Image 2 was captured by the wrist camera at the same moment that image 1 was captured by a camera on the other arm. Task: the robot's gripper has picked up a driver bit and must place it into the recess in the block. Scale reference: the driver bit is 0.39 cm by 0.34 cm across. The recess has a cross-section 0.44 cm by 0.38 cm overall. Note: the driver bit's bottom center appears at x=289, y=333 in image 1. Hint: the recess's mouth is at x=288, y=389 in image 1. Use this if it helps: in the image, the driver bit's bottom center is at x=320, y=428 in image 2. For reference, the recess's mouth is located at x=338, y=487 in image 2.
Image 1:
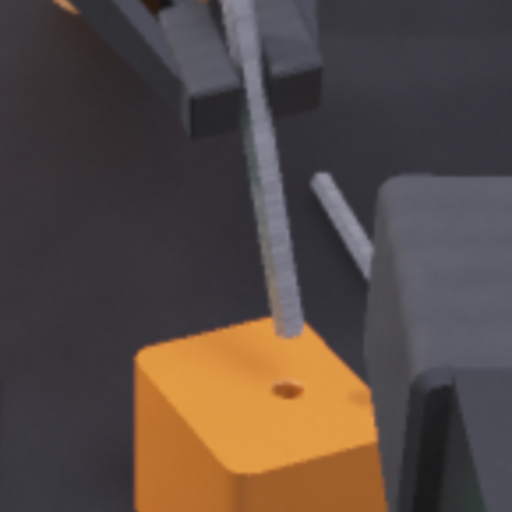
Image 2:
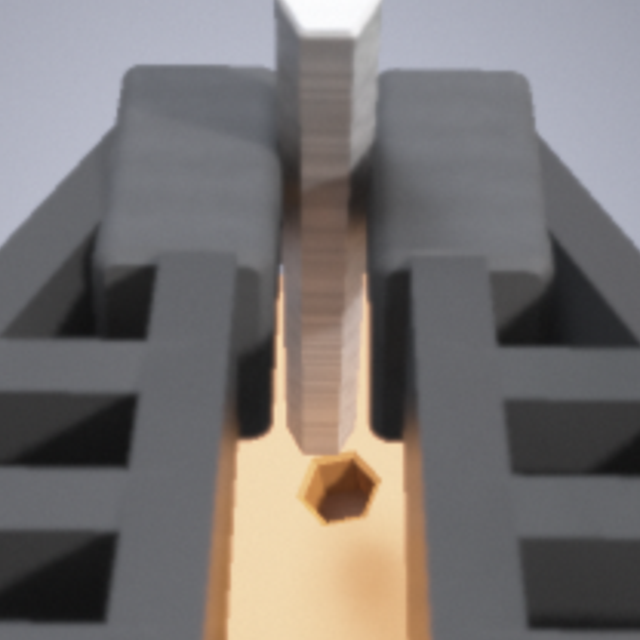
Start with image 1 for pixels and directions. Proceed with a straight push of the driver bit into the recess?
Not yet. Tilt the driver bit's rear end 10° to the right and 5° toward the viewer, pivoting on its bottom. Roll it 10° anticlockwise, as seen from its rear end. Then guide it straight in.
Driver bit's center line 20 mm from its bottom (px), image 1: x=267, y=192
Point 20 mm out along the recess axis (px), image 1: x=293, y=257
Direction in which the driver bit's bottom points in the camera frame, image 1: [0.17, 0.89, 0.42]
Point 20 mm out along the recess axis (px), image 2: x=291, y=328
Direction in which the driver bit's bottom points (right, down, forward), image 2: [-0.02, 0.40, 0.92]
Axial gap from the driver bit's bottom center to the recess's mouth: 8.5 mm
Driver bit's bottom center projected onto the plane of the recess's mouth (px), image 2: x=339, y=490
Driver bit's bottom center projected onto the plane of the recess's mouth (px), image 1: x=287, y=388
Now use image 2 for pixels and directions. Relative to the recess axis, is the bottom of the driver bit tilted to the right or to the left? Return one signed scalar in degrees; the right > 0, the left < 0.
-5
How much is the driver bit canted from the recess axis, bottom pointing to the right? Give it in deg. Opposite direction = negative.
-5
